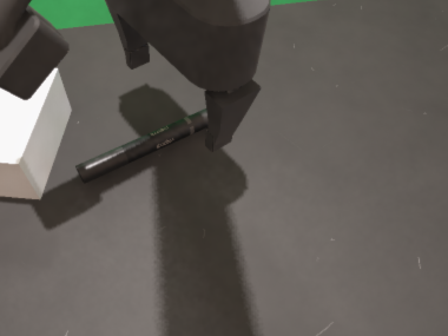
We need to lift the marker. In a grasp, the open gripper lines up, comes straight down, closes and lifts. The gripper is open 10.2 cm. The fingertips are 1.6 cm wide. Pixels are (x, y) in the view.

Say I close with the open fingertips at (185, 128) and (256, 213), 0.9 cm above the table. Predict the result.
A finger hits the marker on the way in.
